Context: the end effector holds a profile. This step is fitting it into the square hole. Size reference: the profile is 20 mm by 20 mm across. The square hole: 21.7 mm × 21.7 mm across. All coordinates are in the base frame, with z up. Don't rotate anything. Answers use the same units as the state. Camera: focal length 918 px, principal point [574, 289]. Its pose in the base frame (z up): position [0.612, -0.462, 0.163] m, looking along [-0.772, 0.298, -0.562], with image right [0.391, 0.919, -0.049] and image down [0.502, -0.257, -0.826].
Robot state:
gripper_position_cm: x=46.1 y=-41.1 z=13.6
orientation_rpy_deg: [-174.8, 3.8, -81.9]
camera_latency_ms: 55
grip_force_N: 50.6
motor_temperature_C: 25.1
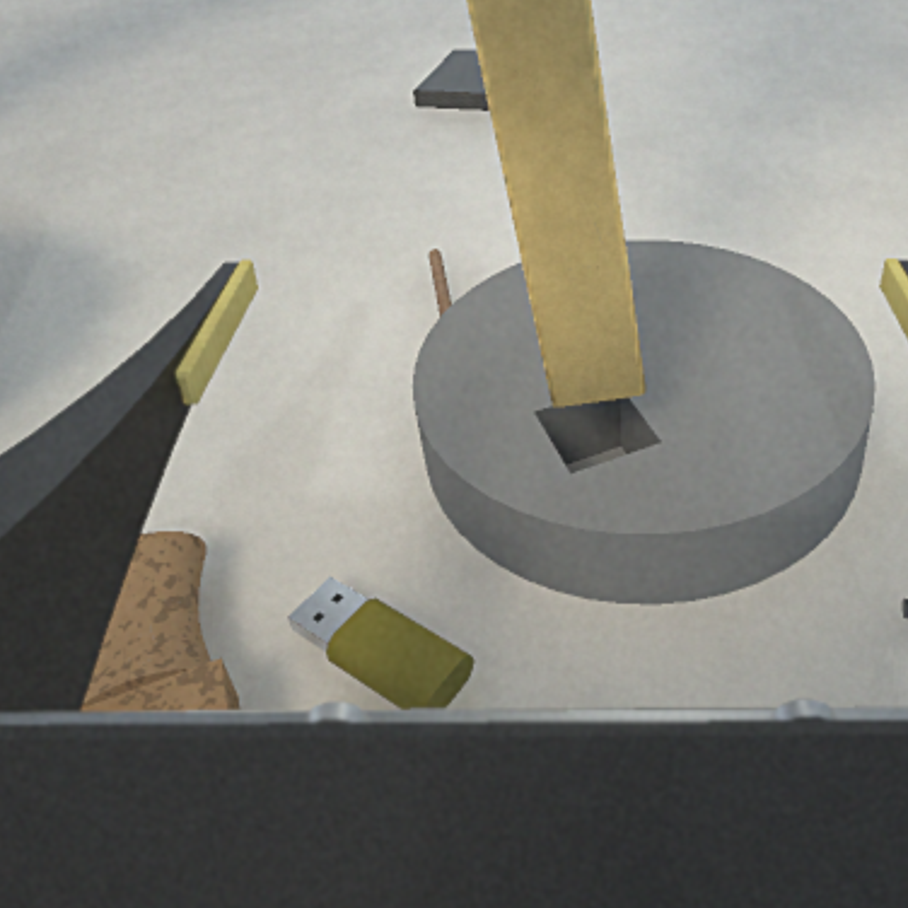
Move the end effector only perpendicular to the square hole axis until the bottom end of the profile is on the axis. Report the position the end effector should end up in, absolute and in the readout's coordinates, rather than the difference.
x=46.2 y=-41.2 z=13.6
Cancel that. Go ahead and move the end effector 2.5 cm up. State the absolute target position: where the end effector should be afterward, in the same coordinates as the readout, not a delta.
x=46.1 y=-41.1 z=16.1
